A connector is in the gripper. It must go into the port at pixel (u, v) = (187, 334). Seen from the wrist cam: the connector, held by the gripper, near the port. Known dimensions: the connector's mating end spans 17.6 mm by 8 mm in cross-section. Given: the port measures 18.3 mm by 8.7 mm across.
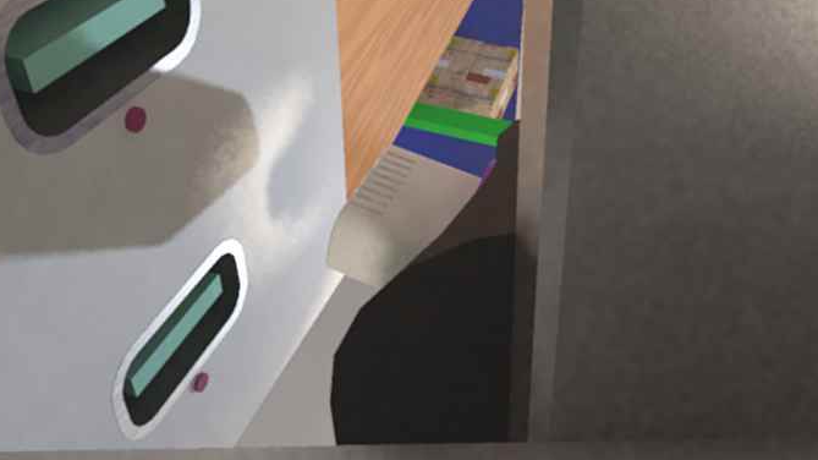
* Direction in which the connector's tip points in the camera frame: [-0.93, -0.35, 0.12]
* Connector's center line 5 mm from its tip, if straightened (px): [401, 213]
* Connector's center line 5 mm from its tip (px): [401, 218]
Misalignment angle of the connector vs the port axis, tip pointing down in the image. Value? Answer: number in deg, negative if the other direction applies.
-6
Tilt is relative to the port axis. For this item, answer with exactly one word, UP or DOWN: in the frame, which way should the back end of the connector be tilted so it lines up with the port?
UP
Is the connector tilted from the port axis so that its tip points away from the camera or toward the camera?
Toward
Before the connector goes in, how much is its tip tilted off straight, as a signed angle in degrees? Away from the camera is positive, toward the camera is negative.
-8°
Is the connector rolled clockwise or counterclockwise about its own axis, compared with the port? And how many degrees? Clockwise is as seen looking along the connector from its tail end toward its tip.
Clockwise, 5°
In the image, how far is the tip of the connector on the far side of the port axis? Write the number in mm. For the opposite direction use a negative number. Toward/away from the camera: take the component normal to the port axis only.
+12
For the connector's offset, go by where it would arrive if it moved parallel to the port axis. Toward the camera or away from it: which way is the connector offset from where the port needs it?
Away
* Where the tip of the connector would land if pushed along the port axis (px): [289, 185]
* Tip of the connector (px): [359, 202]
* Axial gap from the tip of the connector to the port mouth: 9 mm
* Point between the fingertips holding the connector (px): [539, 240]
